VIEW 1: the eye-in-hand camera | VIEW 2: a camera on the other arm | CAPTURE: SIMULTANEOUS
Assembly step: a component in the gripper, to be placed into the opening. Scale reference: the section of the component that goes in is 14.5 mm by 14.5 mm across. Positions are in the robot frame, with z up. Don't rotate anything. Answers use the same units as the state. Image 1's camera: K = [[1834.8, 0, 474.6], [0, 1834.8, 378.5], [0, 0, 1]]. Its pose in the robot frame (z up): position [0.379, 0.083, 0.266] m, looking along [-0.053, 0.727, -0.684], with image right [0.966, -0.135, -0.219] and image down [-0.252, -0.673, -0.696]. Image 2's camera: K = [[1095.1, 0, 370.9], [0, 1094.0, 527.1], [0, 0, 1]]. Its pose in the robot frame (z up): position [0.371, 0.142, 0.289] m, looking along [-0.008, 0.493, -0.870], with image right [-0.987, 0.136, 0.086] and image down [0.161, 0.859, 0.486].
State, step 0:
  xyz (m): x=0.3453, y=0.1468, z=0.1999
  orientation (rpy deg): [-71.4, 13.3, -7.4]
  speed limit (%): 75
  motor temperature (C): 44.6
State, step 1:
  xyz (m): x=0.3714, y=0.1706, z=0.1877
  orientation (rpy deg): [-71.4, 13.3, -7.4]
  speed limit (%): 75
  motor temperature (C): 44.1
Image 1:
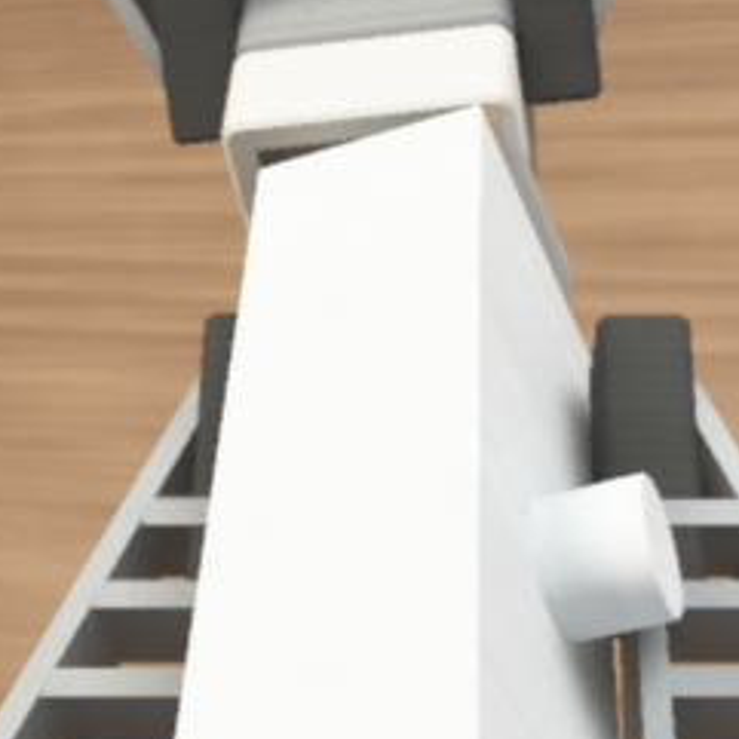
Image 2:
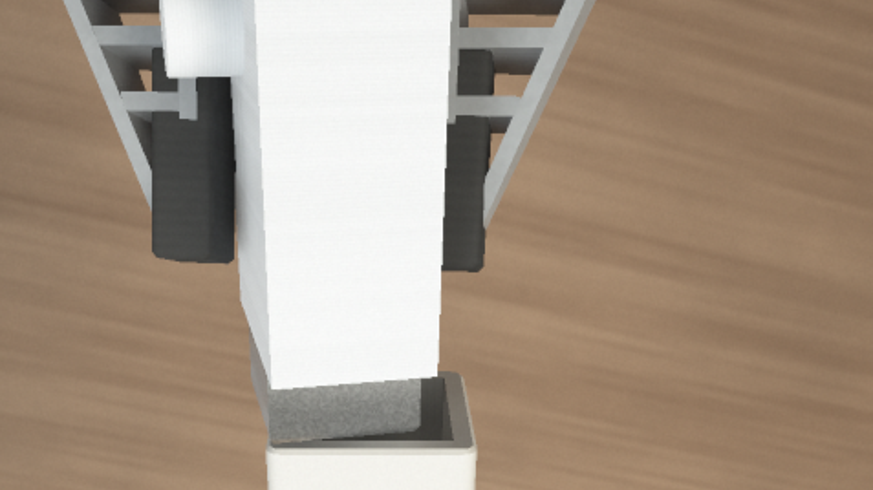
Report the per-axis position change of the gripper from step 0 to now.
x=0.0261, y=0.0238, z=-0.0122
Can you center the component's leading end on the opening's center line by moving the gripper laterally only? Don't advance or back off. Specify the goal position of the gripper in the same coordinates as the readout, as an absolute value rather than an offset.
x=0.3673, y=0.1711, z=0.1860
